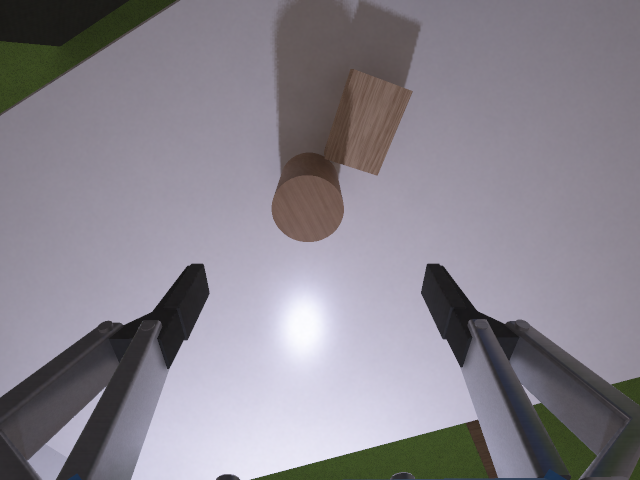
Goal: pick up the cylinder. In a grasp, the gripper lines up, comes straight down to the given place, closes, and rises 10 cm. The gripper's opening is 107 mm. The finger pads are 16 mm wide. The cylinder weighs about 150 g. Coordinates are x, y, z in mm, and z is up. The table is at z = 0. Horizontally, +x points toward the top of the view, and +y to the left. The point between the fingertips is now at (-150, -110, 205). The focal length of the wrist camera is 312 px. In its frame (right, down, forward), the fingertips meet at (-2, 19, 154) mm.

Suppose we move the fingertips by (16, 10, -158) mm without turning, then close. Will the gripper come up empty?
Yes.

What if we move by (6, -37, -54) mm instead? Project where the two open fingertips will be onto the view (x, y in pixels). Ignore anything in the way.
(290, 221) and (456, 221)

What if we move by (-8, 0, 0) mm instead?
(210, 292) and (420, 291)
